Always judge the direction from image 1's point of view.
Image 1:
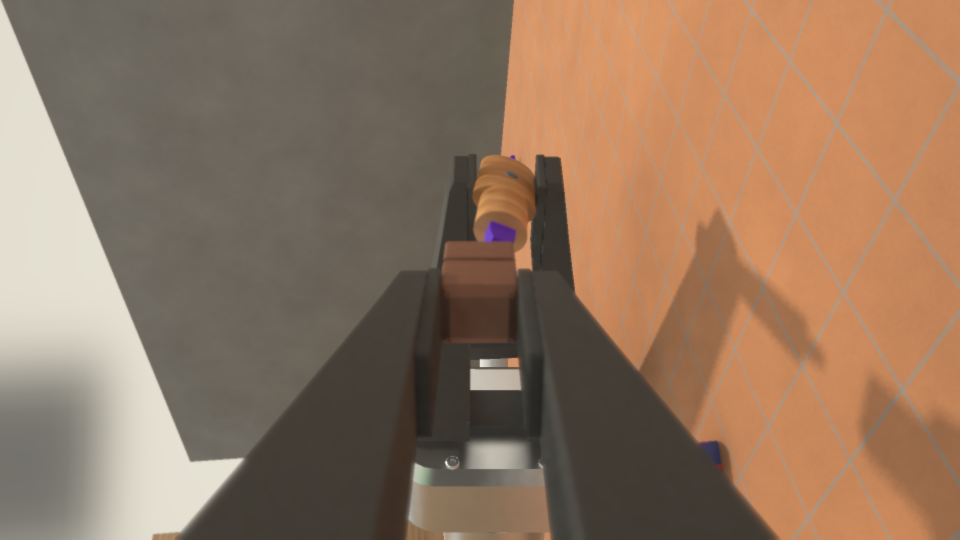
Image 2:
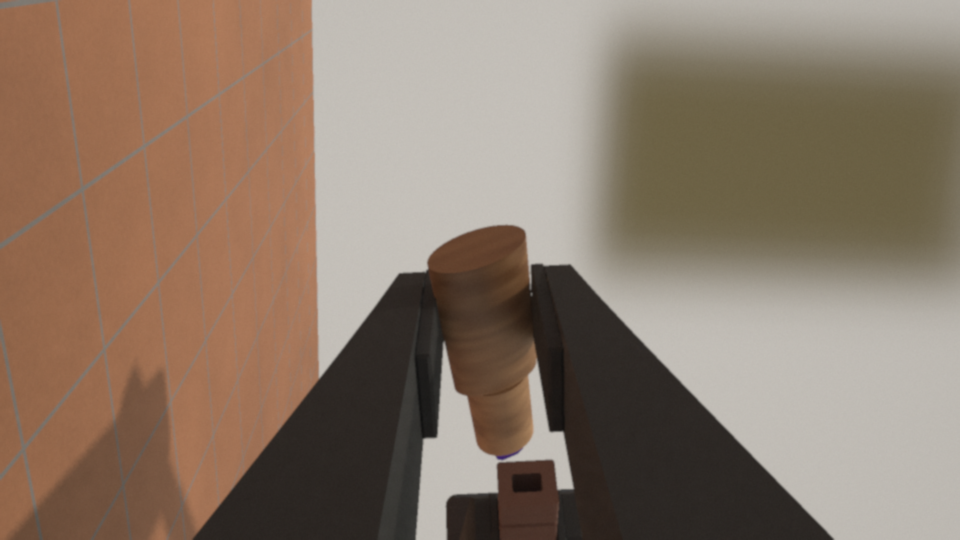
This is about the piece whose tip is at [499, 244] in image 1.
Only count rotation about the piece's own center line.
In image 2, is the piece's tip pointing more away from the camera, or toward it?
away
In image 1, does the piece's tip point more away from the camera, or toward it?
toward
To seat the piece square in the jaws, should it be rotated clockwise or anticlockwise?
anticlockwise
